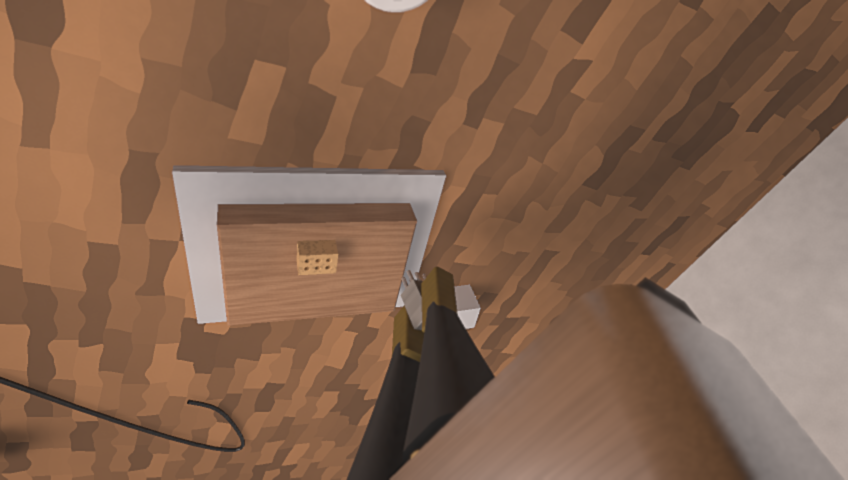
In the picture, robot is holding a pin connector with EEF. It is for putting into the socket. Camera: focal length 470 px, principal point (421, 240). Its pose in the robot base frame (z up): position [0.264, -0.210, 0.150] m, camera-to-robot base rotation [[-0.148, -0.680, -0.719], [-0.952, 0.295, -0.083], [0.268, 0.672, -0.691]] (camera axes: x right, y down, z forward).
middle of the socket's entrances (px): (318, 264)
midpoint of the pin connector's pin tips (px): (413, 276)
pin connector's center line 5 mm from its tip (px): (418, 286)
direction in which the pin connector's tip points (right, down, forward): [-0.34, -0.66, 0.67]
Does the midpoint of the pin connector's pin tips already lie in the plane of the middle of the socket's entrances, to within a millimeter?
no
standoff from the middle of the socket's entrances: 6 mm
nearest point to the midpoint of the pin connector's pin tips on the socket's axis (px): (320, 278)
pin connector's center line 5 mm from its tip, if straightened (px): (417, 287)
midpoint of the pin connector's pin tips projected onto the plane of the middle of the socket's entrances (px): (409, 263)
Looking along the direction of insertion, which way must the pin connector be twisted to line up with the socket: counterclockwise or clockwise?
counterclockwise
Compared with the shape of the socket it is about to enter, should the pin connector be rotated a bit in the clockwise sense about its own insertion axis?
No
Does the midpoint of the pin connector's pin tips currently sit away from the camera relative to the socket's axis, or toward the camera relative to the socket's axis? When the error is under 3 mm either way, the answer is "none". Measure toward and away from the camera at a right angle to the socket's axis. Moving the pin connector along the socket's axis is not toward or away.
away
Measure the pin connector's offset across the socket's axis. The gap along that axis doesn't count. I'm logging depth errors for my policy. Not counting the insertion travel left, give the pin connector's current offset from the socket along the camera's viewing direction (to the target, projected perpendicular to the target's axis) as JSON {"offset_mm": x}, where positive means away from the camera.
{"offset_mm": 11}
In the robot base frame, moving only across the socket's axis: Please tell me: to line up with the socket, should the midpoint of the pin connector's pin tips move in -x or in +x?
+x
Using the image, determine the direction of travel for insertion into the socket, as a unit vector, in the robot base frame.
[0.00, 0.00, -1.00]
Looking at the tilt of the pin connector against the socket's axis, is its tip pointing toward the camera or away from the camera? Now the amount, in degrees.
toward, 1°
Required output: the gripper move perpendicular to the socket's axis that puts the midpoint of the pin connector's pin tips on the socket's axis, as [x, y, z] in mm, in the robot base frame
[13.3, 29.7, 0.0]
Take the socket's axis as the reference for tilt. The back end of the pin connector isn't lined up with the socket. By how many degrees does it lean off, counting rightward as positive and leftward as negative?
+4°
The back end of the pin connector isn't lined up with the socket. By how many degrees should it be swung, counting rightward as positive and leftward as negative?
-4°
